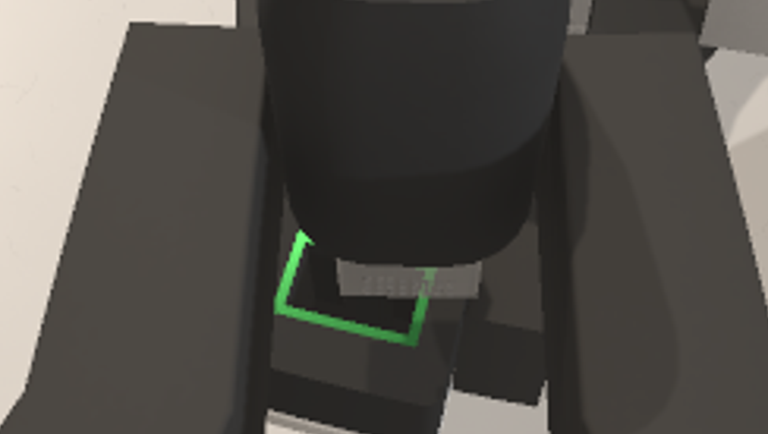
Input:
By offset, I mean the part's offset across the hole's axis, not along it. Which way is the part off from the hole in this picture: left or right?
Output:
right
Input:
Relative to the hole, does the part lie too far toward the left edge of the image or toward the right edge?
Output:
It lies too far toward the right edge.
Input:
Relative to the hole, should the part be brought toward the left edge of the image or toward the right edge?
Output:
It should be brought toward the left edge.
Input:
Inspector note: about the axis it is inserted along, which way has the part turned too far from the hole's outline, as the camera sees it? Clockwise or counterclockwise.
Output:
counterclockwise
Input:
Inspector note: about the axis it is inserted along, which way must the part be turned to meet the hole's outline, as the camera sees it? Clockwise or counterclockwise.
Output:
clockwise
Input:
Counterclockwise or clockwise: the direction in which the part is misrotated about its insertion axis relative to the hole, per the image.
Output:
counterclockwise
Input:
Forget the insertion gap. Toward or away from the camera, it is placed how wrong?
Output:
Too much toward the camera
